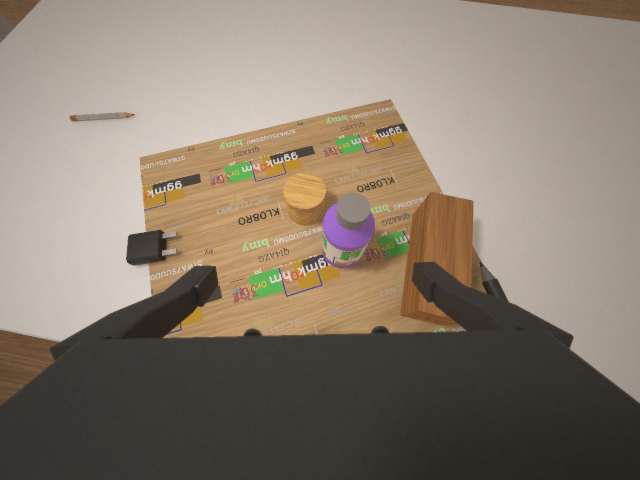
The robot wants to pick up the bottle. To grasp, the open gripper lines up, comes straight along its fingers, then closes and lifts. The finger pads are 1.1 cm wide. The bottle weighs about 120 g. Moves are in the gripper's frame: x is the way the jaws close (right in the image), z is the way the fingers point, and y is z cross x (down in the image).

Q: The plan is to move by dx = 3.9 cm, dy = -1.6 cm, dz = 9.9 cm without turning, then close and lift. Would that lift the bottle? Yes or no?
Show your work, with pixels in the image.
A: Open fingertips: (299, 206) and (416, 204)
Their height above the table: 10.0 cm
Way in: clear.
The fingers overlap it by 1.5 cm from their tips.
Width at the pads: 2.7 cm
Once gripped, the pads press on it head-on.
Weight: about 120 g
Center of mass: (345, 234)
The pads can hold that.
Answer: Yes

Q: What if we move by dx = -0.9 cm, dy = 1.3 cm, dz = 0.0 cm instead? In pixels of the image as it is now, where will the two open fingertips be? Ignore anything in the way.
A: (204, 296) and (393, 293)

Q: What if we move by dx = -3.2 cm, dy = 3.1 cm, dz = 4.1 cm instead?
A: (199, 289) and (343, 286)

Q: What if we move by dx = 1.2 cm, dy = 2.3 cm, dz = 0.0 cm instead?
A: (244, 312) and (428, 308)

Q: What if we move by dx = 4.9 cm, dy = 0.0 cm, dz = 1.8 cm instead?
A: (310, 260) and (482, 257)
